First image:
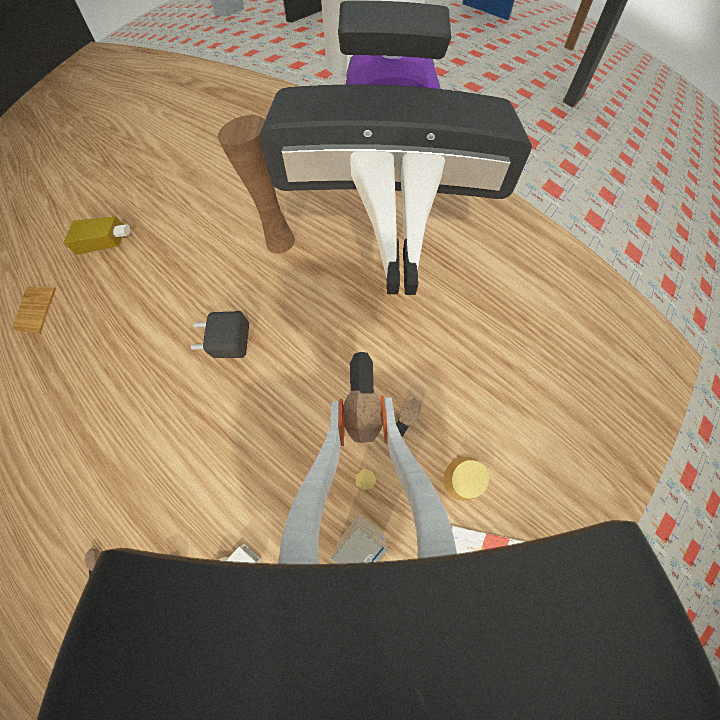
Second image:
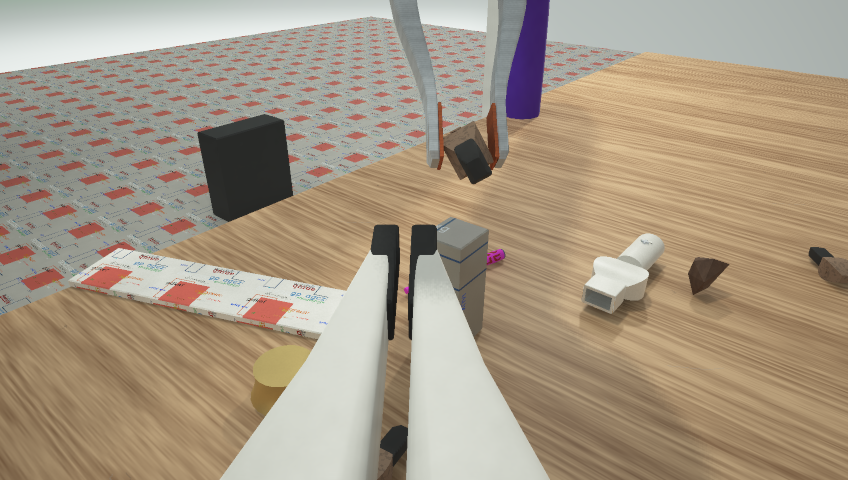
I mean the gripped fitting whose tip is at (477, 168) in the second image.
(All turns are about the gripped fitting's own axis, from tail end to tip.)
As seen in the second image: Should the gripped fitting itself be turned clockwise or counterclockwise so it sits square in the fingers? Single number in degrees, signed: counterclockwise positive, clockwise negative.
-30
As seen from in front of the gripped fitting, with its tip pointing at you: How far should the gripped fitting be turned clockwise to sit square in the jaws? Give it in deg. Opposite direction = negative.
+30
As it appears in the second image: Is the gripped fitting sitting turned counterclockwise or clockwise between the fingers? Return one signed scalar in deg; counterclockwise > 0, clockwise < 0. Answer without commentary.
+30
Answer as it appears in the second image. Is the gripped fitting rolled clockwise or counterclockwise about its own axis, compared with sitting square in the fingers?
Counterclockwise
